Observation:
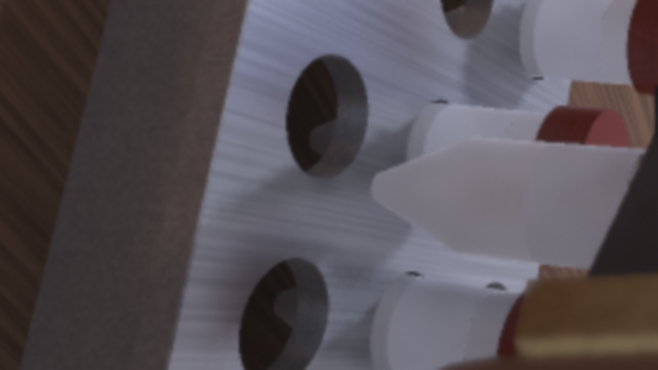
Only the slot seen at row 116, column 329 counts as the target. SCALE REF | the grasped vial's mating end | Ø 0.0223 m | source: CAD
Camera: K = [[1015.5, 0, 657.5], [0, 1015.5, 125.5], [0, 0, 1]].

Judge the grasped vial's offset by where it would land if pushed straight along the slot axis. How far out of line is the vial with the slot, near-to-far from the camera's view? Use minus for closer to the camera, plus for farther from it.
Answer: +10 mm
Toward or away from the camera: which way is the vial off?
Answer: Away from the camera
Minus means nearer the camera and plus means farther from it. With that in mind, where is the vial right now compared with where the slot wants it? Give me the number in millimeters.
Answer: +10 mm
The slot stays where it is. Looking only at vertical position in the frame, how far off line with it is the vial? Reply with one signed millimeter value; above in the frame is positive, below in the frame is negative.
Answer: -12 mm
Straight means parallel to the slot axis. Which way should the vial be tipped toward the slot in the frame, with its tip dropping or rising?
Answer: rising
